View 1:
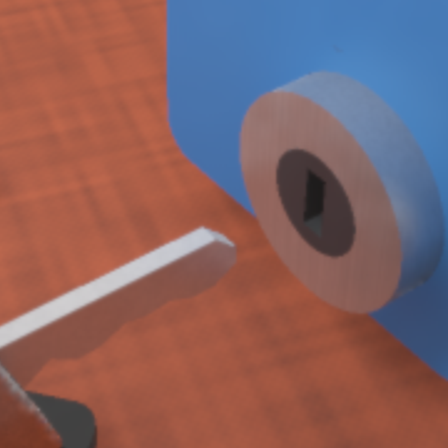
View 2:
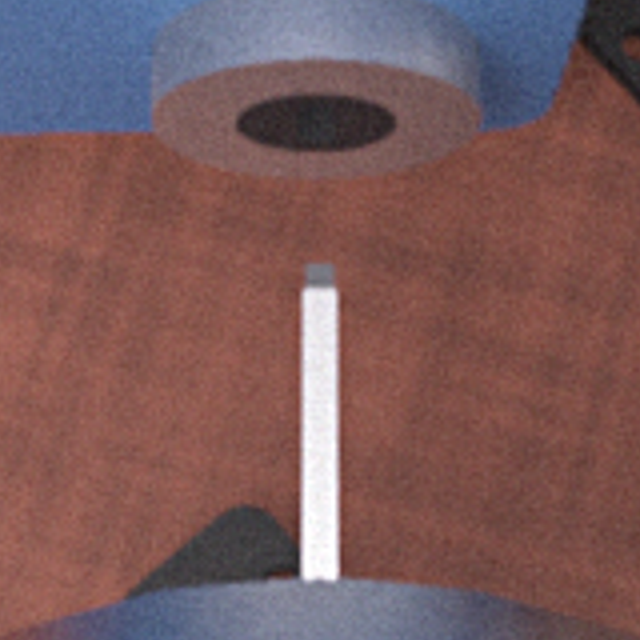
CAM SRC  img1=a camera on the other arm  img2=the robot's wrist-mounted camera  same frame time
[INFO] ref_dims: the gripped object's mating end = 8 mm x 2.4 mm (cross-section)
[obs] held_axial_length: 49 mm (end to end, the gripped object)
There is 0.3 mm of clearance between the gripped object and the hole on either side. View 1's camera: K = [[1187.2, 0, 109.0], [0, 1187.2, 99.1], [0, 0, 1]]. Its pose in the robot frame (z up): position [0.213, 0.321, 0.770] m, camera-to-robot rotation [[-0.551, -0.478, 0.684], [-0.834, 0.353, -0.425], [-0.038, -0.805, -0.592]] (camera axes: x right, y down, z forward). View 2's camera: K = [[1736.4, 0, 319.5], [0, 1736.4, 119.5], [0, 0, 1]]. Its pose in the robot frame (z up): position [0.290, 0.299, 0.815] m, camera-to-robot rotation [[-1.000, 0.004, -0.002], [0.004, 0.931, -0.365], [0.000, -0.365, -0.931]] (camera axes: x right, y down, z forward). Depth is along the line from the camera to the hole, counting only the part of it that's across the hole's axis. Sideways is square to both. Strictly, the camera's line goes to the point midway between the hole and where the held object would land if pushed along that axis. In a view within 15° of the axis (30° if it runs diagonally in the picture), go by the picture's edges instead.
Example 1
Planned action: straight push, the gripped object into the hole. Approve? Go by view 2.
Yes. It's lined up and straight, so push it straight in.
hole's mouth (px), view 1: (314, 203)
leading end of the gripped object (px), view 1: (229, 248)
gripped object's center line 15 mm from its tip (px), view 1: (120, 304)
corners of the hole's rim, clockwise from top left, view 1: (308, 168), (325, 182), (320, 237), (303, 223)
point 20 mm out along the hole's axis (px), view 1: (178, 272)
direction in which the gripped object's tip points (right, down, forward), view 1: [0.84, -0.35, 0.42]
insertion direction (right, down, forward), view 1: [0.83, -0.35, 0.42]
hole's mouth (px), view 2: (316, 124)
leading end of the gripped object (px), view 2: (320, 269)
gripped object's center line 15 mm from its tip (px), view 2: (320, 448)
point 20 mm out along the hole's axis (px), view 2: (317, 350)
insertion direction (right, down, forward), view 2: [0.00, -0.93, 0.37]
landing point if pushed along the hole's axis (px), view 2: (319, 124)
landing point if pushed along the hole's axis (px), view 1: (316, 204)
